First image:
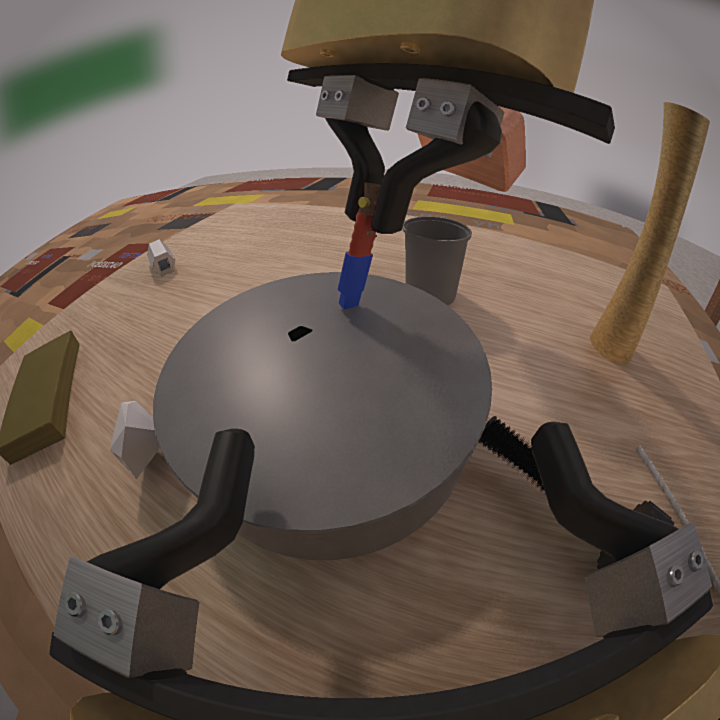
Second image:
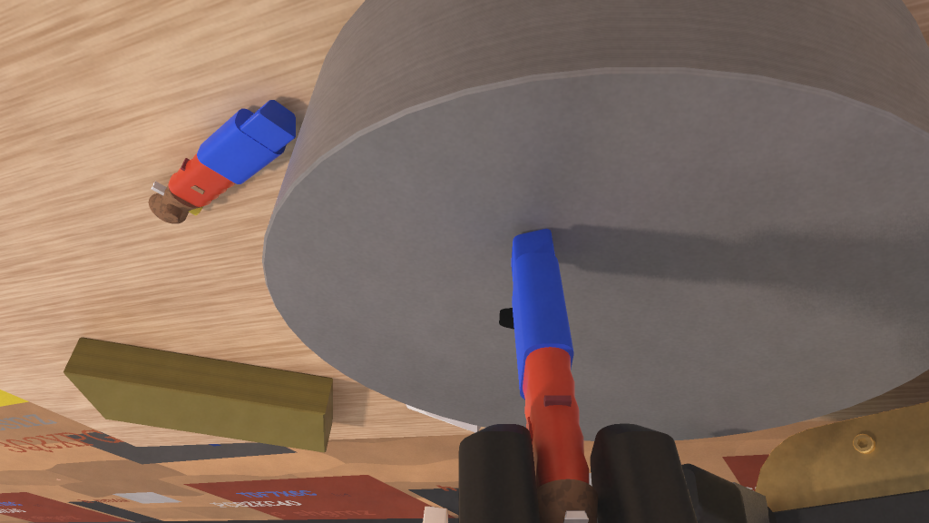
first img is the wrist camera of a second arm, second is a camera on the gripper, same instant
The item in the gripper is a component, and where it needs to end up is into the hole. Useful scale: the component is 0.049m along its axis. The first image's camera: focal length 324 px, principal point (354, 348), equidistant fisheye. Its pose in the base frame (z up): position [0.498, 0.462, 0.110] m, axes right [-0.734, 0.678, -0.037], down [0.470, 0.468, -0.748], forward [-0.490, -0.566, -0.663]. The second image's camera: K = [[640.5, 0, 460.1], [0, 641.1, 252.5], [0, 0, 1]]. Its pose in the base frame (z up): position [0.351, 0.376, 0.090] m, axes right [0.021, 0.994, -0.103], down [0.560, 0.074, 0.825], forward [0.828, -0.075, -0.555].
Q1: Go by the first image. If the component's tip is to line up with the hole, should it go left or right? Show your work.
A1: Leading end at (347, 304), hole at (298, 332)
Gap along the axis ≈ 1.3 mm
Pushed straight in, it lands at (347, 307)
Its miss has a component of 51.4 px right
Scale that way ≈ 2.57 px/mm
Offset = 51.4 / 2.57 = 20.0 mm
Final answer: Left
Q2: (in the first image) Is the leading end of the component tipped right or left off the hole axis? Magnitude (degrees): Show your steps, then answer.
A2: Leading end at (347, 304)
30 mm back along its center line: (364, 234)
If it were straight, that would be at (343, 235)
The difference has a component of 21.5 px right
At about 2.77 px/mm, that's 21.5 / 2.77 = 7.8 mm
Its tail end leans asin(7.8 / 30) = 15° that way, so its leading end points left
Final answer: Left, 15°
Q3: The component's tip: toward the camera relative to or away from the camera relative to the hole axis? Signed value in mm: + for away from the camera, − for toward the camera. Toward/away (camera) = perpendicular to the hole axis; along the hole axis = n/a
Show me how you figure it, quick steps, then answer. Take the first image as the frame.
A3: The first image: leading end at (347, 304), hole at (298, 332)
The second image: leading end at (530, 249), hole at (517, 318)
Let g be the gap along the axis, d the offset away from the first image's camera, and s the offset to the right in the first image
s ≈ 20.0 mm
In the first image it looks 7.6 mm out along the axis: 0.79 g + 0.61 d - 0.06 s = 7.6
In the second image it looks -10.2 mm out along the axis: 0.88 g - 0.28 d - 0.38 s = -10.2
Solving: g = 1.2 mm, d = 12.9 mm
Final answer: 12.9
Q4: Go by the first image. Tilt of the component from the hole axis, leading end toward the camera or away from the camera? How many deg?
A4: Toward, 3°
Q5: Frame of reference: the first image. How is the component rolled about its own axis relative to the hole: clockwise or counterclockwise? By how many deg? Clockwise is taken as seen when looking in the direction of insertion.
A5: Clockwise, 1°
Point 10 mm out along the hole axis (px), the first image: (294, 310)
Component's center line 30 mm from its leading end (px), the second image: (553, 429)
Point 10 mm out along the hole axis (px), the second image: (514, 371)
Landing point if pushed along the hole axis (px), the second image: (530, 242)
